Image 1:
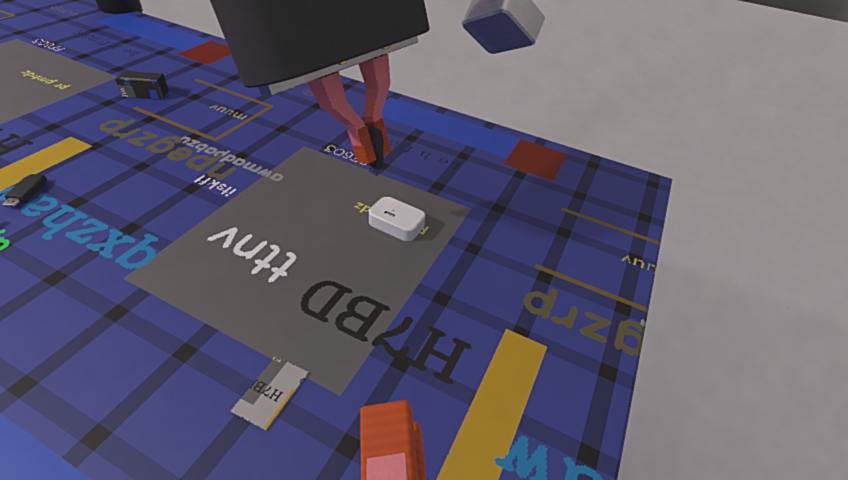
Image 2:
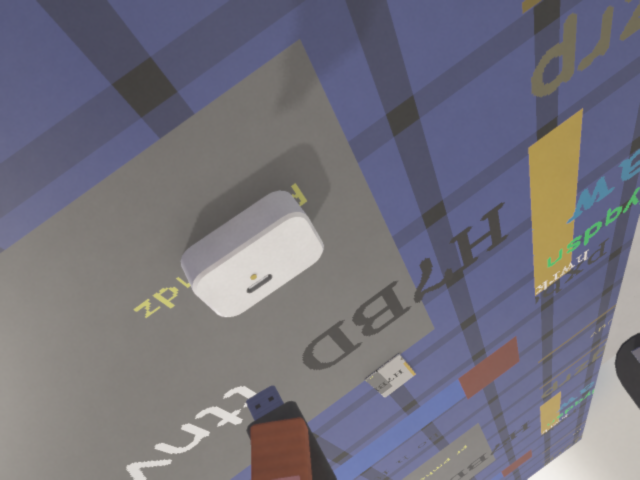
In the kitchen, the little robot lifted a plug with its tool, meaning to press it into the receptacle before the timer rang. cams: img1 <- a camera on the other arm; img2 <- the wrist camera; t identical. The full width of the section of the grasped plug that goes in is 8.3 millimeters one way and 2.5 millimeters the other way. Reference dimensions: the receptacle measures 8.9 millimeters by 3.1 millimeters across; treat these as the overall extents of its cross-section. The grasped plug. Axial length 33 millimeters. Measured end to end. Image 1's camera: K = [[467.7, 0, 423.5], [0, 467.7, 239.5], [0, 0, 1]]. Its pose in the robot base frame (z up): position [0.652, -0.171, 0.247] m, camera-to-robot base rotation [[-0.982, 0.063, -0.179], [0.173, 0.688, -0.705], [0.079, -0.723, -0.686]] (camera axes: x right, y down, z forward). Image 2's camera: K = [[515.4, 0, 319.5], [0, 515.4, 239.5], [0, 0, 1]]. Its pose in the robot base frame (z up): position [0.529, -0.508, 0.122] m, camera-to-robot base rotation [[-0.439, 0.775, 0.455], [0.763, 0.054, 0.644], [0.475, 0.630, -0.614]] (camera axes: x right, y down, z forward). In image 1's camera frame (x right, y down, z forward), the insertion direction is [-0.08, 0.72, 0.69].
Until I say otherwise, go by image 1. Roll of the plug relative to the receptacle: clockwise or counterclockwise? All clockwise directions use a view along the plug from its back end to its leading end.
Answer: clockwise
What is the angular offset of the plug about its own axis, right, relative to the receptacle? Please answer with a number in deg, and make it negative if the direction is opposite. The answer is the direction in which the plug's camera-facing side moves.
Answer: -11
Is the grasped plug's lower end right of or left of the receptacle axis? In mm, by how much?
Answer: left, 11.7 mm
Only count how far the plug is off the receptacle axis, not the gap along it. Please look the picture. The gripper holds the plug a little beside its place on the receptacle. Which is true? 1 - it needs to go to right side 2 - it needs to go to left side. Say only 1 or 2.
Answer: 1
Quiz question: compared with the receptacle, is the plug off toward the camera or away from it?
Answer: Away from it
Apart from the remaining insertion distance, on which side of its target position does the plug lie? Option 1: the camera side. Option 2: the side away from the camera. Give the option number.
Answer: 2
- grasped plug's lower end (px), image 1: [373, 173]
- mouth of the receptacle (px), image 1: [389, 213]
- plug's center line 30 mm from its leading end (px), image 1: [373, 134]
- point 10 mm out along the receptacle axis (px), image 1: [390, 202]
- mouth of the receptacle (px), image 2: [259, 283]
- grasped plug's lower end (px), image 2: [260, 393]
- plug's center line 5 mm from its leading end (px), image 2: [268, 410]
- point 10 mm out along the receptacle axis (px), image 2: [273, 308]
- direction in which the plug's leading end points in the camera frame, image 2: [-0.47, -0.63, 0.61]
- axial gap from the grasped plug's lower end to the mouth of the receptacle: 29.4 mm
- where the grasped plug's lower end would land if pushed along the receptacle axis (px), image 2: [219, 310]
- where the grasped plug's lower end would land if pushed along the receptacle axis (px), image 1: [373, 206]
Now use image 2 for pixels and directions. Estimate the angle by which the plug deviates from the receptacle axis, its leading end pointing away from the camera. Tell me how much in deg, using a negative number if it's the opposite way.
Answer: 0
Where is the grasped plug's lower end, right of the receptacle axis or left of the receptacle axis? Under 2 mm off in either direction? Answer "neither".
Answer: left
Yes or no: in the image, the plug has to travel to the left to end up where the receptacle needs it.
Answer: No
